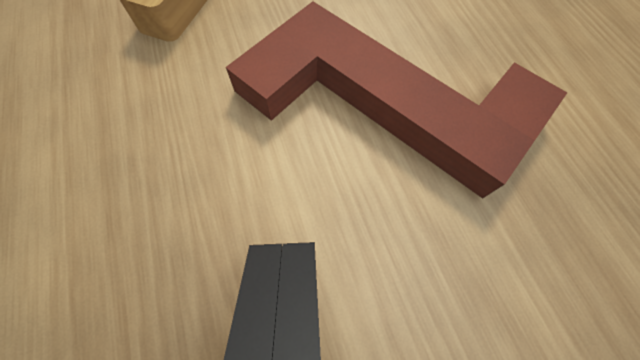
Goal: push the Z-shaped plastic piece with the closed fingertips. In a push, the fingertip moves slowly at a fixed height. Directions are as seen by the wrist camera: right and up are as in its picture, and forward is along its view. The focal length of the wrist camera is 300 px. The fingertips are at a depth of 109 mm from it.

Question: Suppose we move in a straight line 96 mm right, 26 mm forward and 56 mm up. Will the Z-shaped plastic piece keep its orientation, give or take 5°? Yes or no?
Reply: No

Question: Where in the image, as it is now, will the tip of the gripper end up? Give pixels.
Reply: (505, 116)

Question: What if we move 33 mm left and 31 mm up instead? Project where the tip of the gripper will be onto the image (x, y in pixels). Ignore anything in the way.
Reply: (192, 168)
